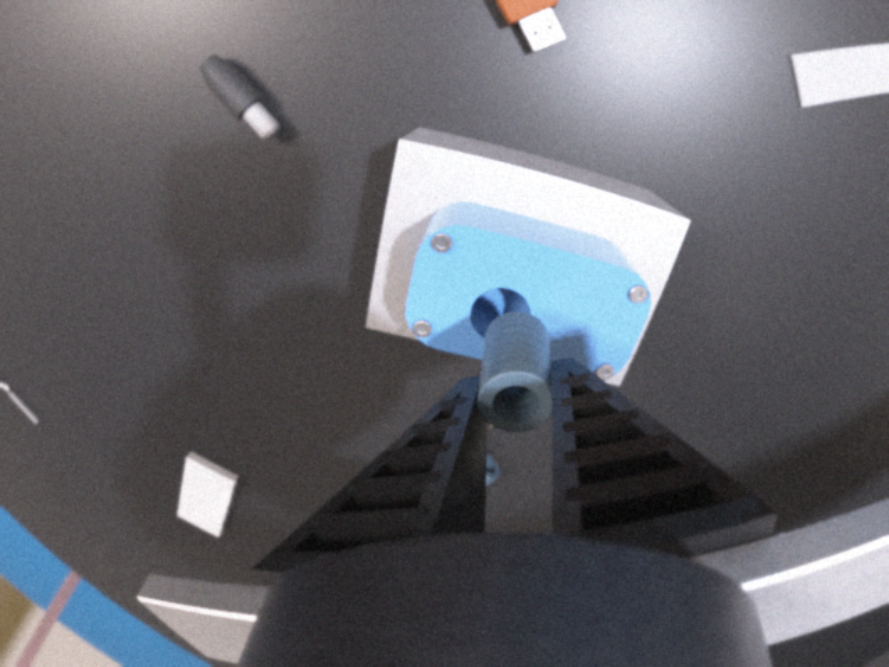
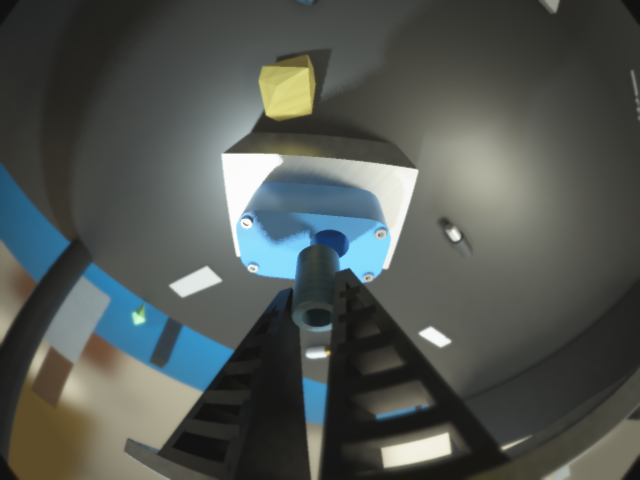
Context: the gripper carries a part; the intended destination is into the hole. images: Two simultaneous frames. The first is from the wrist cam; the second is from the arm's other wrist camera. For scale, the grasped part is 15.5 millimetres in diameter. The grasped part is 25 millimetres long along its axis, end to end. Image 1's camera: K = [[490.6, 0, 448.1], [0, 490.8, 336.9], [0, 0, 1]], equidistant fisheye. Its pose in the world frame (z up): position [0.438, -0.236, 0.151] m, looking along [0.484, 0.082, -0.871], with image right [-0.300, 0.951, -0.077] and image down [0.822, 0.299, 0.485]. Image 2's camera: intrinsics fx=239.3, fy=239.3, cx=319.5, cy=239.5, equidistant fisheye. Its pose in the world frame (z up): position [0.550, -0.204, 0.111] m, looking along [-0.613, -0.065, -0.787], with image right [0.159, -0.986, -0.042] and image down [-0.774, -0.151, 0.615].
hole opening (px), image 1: [500, 315]
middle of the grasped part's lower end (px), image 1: [517, 340]
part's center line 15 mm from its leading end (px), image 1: [516, 376]
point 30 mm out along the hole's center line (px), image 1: [502, 381]
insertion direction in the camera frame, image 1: [0.08, -0.48, 0.87]
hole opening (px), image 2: [329, 245]
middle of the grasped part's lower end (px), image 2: [318, 261]
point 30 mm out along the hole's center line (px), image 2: [328, 307]
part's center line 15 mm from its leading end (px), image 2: [317, 292]
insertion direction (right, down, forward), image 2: [0.04, -0.61, 0.79]
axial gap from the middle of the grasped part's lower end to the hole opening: 10.2 mm
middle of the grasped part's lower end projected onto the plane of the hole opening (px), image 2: [319, 243]
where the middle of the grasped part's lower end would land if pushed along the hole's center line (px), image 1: [515, 320]
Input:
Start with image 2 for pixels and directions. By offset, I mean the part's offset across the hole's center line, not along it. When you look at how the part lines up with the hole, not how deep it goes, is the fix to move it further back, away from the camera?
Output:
Yes
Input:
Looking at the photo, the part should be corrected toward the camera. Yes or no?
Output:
No
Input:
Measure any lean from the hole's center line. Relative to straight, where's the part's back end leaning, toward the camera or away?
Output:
It's leaning toward the camera.
